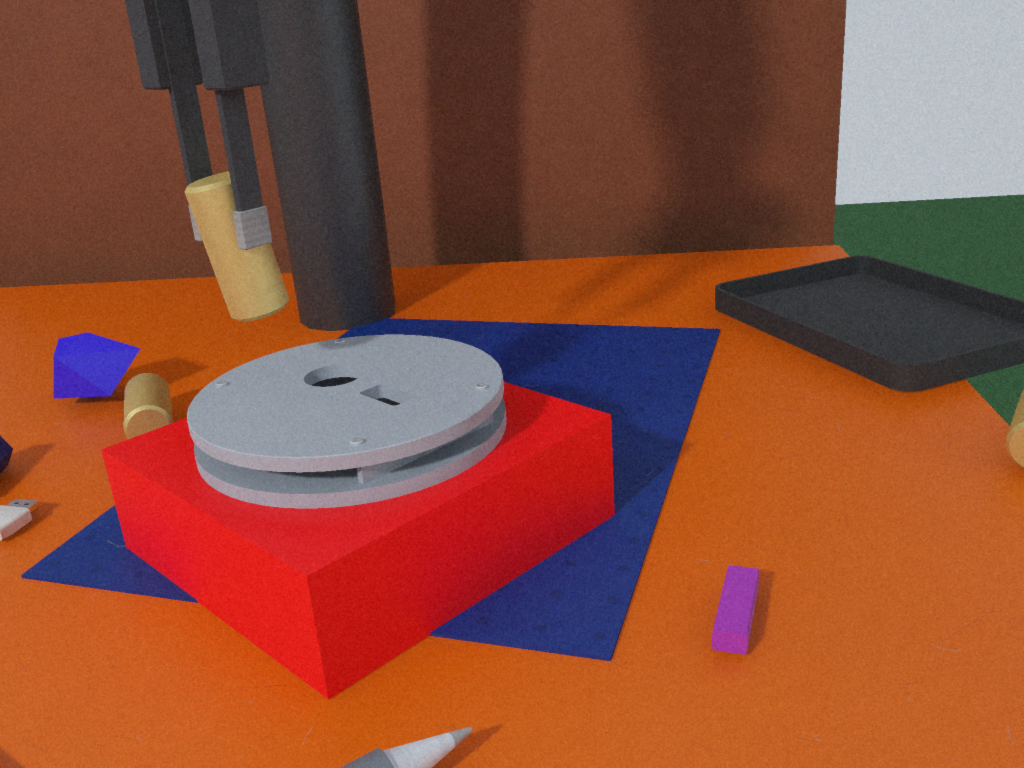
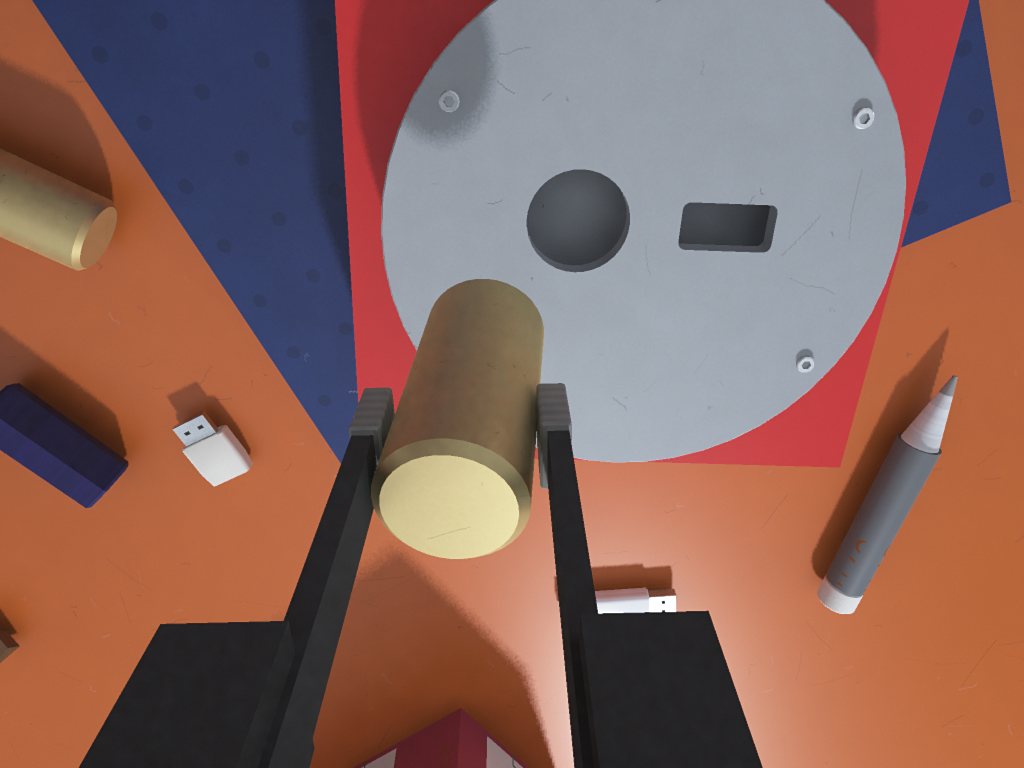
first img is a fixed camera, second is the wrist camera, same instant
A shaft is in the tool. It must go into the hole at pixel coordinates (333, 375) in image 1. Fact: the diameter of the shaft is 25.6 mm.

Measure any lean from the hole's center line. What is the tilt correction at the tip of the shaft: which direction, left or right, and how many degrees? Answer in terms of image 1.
Left, 9.1°

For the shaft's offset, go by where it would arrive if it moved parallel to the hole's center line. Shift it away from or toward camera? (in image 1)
Toward

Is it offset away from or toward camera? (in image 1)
Away

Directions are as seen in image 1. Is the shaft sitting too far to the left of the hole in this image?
Yes

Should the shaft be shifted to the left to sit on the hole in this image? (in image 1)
No

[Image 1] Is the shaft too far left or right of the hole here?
left
